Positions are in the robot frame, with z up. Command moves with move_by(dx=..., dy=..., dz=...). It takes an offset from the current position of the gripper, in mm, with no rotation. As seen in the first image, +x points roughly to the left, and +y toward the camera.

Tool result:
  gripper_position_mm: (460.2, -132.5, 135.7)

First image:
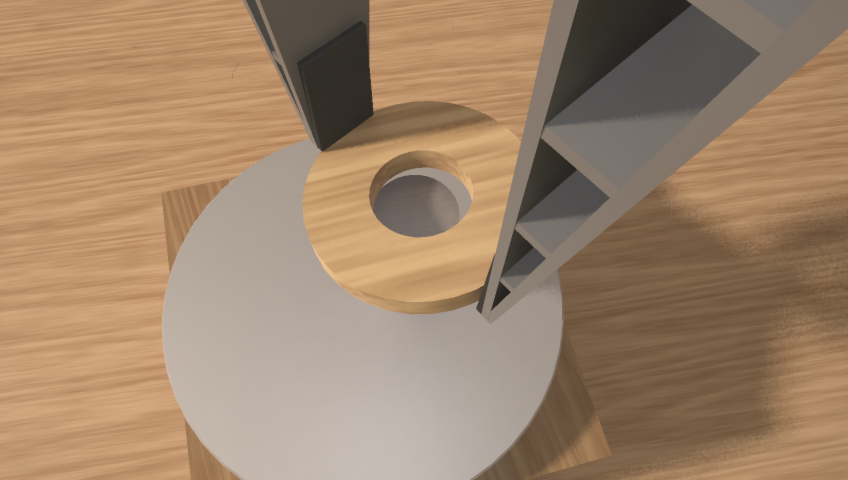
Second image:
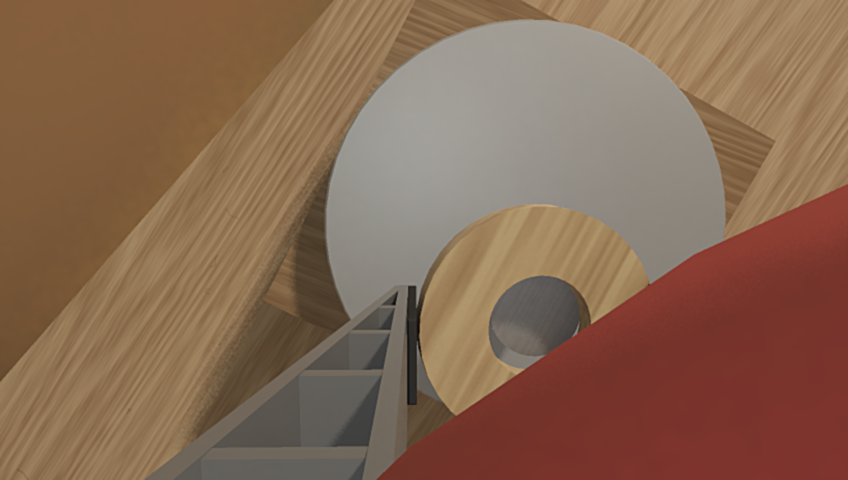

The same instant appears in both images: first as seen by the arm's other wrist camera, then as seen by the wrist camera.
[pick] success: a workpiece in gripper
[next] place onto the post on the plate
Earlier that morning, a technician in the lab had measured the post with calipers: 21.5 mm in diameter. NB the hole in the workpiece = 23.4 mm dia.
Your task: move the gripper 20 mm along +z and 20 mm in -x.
move_by(dx=-20.0, dy=0.0, dz=20.0)
